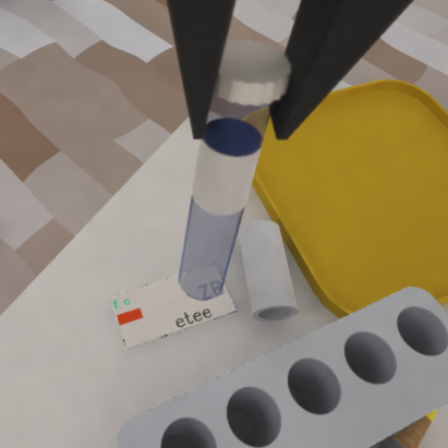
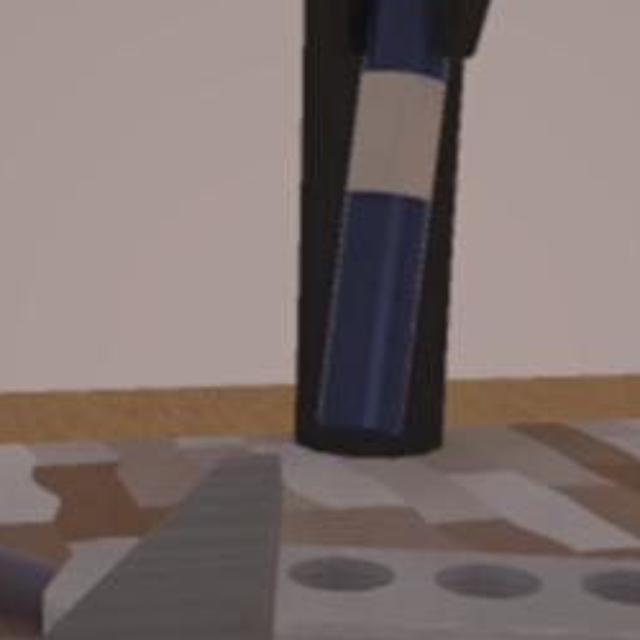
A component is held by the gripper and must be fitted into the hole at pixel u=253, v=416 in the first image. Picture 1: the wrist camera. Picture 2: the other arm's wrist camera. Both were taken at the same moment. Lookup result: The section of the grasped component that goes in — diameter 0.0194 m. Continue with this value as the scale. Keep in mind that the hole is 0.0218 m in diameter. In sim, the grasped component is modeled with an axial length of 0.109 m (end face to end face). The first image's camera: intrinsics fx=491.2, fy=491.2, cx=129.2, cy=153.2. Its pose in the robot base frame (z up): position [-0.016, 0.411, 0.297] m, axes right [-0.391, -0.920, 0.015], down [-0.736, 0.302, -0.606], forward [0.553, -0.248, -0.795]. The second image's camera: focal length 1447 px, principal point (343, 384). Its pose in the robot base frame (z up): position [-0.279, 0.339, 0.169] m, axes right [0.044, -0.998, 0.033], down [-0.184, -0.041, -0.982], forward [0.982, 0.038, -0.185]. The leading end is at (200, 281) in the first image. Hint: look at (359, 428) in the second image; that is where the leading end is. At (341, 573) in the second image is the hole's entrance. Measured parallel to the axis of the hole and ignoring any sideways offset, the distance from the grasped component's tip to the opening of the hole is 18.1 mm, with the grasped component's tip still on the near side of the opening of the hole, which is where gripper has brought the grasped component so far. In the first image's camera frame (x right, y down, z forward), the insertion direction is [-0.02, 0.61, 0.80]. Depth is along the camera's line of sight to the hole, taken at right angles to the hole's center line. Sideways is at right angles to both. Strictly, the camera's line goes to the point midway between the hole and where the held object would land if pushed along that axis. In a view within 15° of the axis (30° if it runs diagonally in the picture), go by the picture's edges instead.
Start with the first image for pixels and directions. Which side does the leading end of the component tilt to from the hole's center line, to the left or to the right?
right
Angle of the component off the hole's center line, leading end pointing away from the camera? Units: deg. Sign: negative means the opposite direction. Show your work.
Leading end at (200, 281)
50 mm back along its center line: (217, 202)
If it were straight, that would be at (219, 224)
The difference has a component of 19.5 px further from the camera
At about 2.41 px/mm, that's 19.5 / 2.41 = 8.1 mm
Its tail end leans asin(8.1 / 50) = 9° that way, so its leading end points nearer to the camera
Answer: -9
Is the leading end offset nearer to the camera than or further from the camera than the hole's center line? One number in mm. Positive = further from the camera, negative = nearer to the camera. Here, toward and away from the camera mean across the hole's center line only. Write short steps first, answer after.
The first image: leading end at (200, 281), hole at (253, 416)
The second image: leading end at (359, 428), hole at (341, 573)
Let g be the gap along the axis, d the offset away from the first image's camera, and s the offset to the right in the first image
s ≈ -44.3 mm
In the first image it looks 15.6 mm out along the axis: 0.28 g + 0.9 d + 0.33 s = 15.6
In the second image it looks 33.5 mm out along the axis: 0.95 g + 0.15 d - 0.27 s = 33.5
Solving: g = 18.3 mm, d = 27.9 mm
Answer: 27.9
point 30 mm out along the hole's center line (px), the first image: (272, 400)
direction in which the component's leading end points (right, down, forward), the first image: [-0.03, 0.75, 0.66]
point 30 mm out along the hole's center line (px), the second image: (346, 426)
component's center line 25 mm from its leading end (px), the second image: (372, 322)
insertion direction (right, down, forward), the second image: [-0.03, 0.98, 0.19]
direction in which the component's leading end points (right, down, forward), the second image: [-0.13, 0.99, 0.02]
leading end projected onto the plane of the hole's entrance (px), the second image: (356, 504)
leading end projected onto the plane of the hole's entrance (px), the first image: (195, 297)
